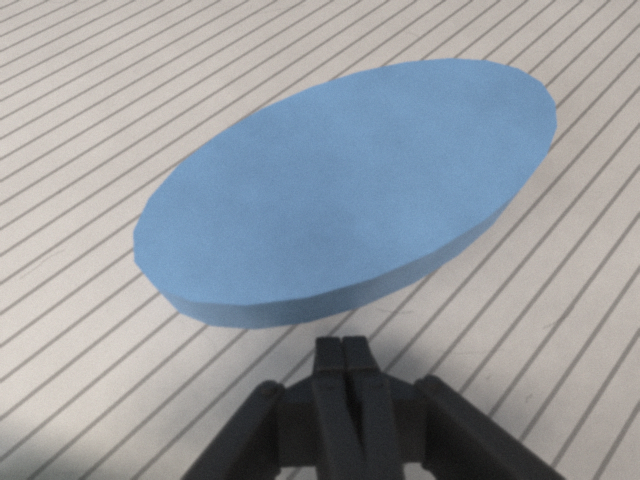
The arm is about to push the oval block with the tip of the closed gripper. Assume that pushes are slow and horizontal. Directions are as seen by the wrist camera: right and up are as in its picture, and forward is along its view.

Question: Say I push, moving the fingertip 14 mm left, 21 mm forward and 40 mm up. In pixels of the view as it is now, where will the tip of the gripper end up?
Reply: (302, 246)

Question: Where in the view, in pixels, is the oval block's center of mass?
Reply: (361, 182)

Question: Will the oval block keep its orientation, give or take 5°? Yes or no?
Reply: No

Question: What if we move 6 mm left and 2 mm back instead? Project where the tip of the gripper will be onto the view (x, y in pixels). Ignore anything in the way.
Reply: (323, 367)
